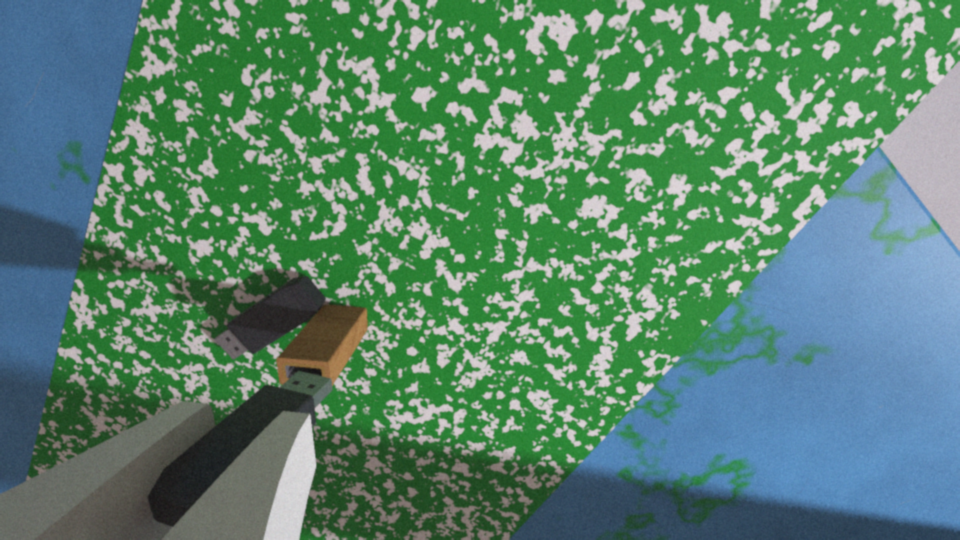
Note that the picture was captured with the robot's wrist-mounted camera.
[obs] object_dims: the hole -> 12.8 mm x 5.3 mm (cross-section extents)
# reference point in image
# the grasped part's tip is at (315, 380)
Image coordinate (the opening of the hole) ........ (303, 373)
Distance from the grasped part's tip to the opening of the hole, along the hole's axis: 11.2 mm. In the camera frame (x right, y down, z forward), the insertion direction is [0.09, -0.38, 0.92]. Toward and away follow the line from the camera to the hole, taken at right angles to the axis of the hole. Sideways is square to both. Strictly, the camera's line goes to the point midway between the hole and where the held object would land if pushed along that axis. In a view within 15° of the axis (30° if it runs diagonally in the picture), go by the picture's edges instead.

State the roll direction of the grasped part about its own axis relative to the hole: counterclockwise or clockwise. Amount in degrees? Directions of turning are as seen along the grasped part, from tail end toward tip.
0 degrees

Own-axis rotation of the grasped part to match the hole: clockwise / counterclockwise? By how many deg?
0 degrees

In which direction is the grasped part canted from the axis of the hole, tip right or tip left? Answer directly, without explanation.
right

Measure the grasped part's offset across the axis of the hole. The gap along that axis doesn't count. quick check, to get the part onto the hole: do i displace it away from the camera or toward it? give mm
away from the camera, 10.5 mm
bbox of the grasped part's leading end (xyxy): [298, 370, 333, 390]
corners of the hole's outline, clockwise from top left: (284, 365), (321, 368), (322, 381), (286, 378)
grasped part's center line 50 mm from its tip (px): (179, 509)
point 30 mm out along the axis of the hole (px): (257, 435)
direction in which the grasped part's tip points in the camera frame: [0.28, -0.35, 0.89]
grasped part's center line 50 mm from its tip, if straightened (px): (218, 519)
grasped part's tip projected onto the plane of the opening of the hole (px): (329, 360)
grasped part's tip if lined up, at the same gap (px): (288, 393)
